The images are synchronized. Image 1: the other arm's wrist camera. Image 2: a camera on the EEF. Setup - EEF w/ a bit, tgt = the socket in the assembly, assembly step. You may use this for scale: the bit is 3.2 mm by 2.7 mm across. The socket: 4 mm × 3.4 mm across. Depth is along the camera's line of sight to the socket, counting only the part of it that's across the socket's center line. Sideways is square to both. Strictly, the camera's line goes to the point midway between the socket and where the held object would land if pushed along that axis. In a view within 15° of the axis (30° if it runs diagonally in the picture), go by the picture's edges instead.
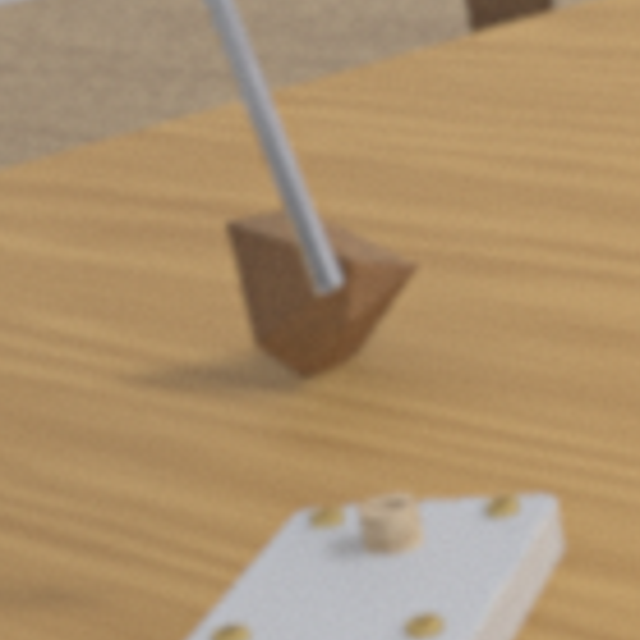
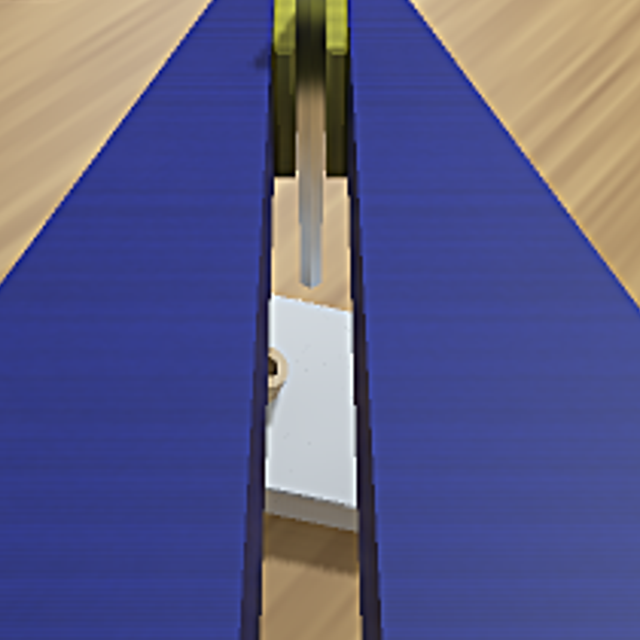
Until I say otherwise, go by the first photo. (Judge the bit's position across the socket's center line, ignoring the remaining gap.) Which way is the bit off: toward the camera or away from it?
Away from the camera, 0.7 mm.
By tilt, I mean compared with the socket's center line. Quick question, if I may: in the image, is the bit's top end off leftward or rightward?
It is off 11° leftward.
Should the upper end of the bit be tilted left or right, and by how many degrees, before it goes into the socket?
Right, 11 degrees
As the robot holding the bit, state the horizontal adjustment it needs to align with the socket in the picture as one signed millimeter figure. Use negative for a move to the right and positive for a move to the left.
-1.9 mm
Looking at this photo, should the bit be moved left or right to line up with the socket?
It should be moved right.
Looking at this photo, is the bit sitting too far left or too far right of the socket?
It's sitting too far left.
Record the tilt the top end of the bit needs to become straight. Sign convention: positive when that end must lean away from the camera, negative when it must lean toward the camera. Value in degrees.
-19°
